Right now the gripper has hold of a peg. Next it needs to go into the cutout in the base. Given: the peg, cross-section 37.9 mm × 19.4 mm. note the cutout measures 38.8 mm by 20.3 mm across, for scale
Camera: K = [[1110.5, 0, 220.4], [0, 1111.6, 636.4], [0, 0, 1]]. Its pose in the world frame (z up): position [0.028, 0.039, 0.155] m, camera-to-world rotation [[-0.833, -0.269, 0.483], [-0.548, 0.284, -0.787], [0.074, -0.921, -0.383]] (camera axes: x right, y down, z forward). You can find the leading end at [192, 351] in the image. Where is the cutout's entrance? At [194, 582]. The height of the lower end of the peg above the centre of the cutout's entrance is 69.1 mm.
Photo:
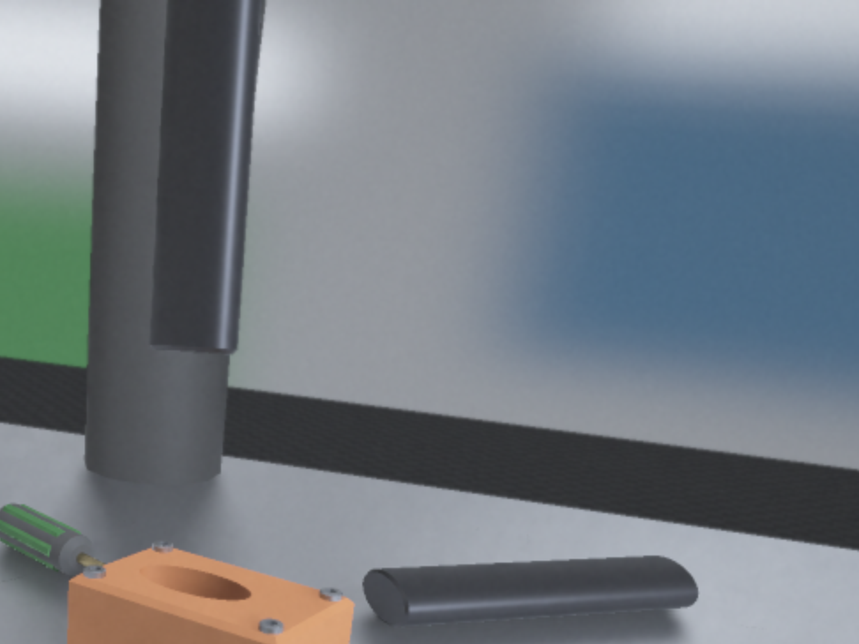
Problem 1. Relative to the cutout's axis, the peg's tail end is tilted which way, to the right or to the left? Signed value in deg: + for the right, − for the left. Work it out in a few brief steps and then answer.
Leading end at [192, 351]
50 mm back along its center line: [203, 154]
If it were straight, that would be at [204, 151]
The difference has a component of 1.0 px to the left
At about 3.88 px/mm, that's 1.0 / 3.88 = 0.3 mm
Its tail end leans asin(0.3 / 50) = 0° that way
Answer: 0
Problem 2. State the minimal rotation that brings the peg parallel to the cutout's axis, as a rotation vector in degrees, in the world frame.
[-7, -5, 0]
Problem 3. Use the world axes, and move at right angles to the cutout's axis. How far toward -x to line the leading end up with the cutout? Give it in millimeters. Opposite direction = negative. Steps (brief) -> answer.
Move to the right ≈ 5.0 mm, along [-0.83, -0.55, 0.00]
Move away from the viewer ≈ 7.9 mm, along [0.55, -0.83, 0.00]
x: 5.0 × -0.83 + 7.9 × 0.55 = 0.2 mm
Answer: -0.2
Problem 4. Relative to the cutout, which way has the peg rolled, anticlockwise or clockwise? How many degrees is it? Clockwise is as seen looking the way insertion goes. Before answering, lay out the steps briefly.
Across its leading end, its midline runs from [163, 349] to [219, 354]
Matched to the cutout, that would run from [174, 350] to [209, 353]
So it's rolled about 30° clockwise
Answer: 30° clockwise
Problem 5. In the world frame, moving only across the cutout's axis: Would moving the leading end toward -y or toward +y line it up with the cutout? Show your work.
Move to the right ≈ 5.0 mm, along [-0.83, -0.55, 0.00]
Move away from the viewer ≈ 7.9 mm, along [0.55, -0.83, 0.00]
y: 5.0 × -0.55 + 7.9 × -0.83 = -9.3 mm
Answer: -y
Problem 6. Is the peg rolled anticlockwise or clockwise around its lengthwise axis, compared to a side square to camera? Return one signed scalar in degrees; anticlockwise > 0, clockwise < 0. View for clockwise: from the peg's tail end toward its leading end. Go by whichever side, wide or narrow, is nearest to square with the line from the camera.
26
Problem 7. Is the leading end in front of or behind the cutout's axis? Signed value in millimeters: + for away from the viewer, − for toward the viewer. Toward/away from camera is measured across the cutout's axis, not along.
-7.9
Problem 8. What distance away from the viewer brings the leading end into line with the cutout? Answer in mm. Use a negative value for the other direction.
7.9
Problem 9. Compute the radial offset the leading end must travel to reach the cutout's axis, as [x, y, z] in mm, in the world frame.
[0.2, -9.3, 0.0]
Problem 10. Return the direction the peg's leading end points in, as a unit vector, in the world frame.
[-0.09, 0.13, -0.99]
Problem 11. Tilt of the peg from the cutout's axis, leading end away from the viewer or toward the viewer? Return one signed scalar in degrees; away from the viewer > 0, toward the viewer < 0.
-9
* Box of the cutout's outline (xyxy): [140, 564, 251, 600]
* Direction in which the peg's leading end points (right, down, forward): [-0.07, 0.97, 0.24]
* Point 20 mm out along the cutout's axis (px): [198, 518]
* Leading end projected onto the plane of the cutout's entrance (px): [177, 589]
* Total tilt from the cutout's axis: 9°
